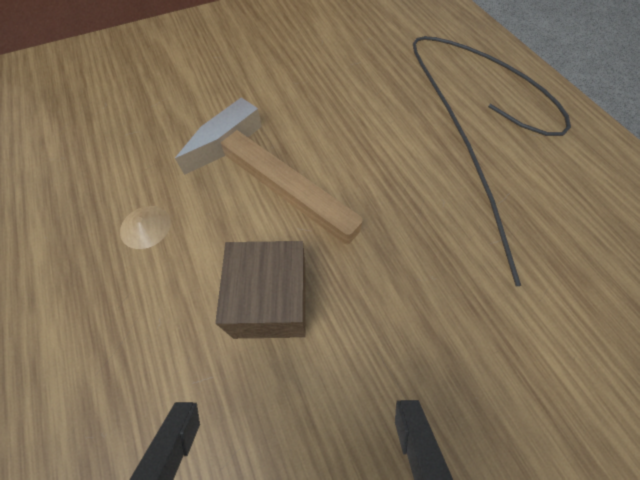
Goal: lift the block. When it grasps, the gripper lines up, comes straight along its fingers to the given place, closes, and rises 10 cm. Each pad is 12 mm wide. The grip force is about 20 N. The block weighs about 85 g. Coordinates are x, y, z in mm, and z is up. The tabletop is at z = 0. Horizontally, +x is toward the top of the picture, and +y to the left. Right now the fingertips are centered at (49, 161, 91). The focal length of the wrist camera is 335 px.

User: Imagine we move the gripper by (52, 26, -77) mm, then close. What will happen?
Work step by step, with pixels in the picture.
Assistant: Open fingertips: (209, 329) and (329, 328)
Their height above the table: 14 mm
Way in: clear.
The fingers overlap it by 11 mm from their tips.
Width at the pads: 52 mm
Once gripped, the pads press on it head-on.
Weight: about 85 g
Center of mass: (266, 291)
The pads can hold that.
Answer: It's held firmly, and lifts cleanly.

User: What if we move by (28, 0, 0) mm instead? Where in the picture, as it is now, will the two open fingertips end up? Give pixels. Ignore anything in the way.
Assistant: (208, 346) and (389, 344)

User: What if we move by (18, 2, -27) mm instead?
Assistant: (216, 375) and (377, 373)
